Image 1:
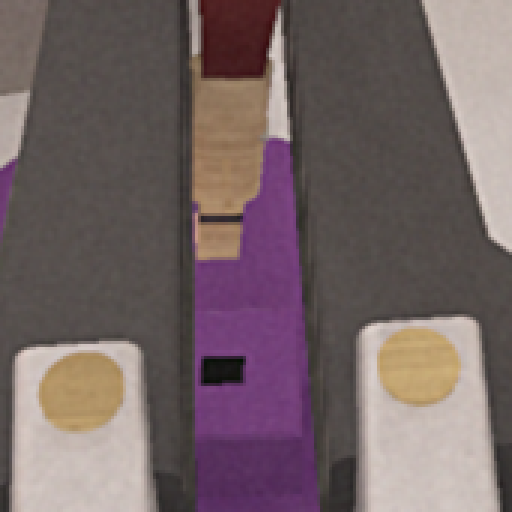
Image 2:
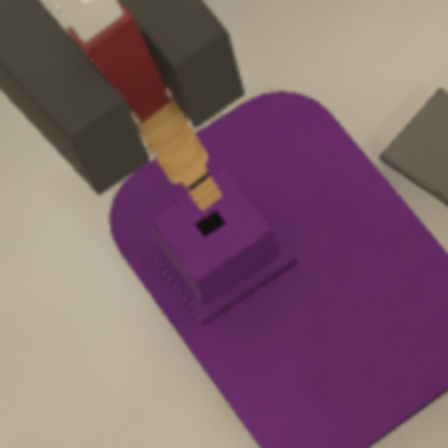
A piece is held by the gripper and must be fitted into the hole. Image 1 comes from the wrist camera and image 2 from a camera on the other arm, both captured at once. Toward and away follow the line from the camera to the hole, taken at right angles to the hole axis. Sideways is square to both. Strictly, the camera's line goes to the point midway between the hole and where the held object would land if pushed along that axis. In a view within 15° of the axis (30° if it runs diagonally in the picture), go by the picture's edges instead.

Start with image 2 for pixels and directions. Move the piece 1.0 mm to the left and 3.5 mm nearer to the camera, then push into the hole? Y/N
No. That move goes the wrong way. Swing the piece's upper end 7 deg to the right and 4 deg nearer to the camera, pivoting on its tip. Turn it 3 deg clockwise, as seen from its upper end. Shift the piece 1.0 mm to the left and 3.5 mm further from the camera. Then push it straight in.
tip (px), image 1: [216, 247]
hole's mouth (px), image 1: [222, 370]
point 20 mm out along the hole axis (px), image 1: [213, 248]
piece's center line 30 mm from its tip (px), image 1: [233, 51]
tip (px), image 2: [207, 198]
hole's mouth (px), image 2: [210, 223]
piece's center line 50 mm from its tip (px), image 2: [97, 20]
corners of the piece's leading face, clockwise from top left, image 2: [193, 200], [212, 185], [222, 195], [202, 211]
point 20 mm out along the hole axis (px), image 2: [190, 169]
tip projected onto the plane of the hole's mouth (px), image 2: [222, 238]
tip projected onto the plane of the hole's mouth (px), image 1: [222, 339]
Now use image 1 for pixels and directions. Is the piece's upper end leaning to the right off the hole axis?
yes
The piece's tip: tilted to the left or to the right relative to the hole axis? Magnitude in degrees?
left, 5 deg
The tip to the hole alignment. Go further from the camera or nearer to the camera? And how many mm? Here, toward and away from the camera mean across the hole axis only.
nearer, 3.6 mm
